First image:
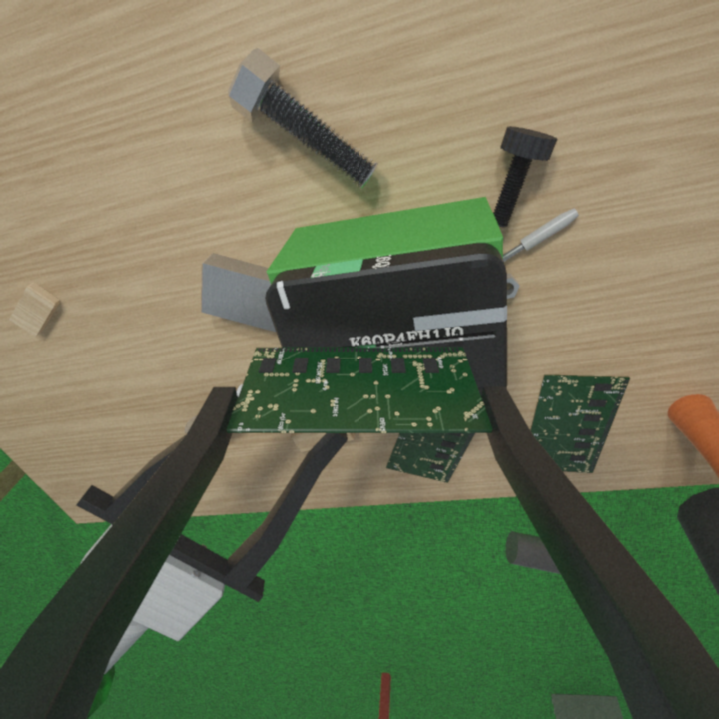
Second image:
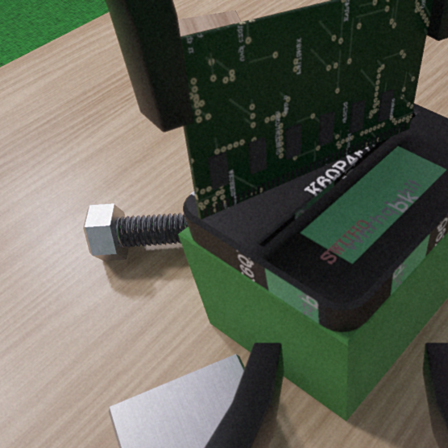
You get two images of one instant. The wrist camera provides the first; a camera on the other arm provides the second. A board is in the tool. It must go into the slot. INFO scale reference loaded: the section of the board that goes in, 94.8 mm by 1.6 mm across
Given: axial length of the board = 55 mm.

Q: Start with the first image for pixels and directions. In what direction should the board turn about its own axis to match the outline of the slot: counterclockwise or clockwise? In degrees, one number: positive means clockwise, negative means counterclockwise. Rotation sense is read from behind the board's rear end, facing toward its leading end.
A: -11.2
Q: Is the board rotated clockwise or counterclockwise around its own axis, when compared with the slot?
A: Clockwise
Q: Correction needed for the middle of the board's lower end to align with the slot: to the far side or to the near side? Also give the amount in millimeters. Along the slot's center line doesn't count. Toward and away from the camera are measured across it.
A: Far side, 0.2 mm
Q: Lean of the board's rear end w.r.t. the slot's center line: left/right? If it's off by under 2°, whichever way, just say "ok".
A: Right
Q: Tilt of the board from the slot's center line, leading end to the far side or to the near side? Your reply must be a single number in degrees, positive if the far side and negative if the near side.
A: 2.1
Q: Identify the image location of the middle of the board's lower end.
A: (359, 348)
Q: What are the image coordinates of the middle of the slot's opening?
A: (389, 344)
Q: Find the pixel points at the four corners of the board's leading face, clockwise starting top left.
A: (261, 346), (457, 346), (457, 349), (261, 349)
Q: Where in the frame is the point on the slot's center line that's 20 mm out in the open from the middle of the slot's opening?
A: (387, 369)
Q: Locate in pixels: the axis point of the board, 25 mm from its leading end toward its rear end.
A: (359, 381)
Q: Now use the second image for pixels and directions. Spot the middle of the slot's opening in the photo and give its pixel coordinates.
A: (347, 170)
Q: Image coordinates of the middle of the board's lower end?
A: (316, 168)
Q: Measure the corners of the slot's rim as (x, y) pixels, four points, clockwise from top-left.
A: (263, 239), (411, 112), (415, 114), (267, 241)
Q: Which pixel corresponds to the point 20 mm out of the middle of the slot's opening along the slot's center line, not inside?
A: (348, 124)
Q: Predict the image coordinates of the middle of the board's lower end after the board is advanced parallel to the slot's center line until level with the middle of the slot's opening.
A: (317, 183)
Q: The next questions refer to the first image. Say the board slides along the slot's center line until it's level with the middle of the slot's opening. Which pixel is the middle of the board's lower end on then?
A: (361, 339)
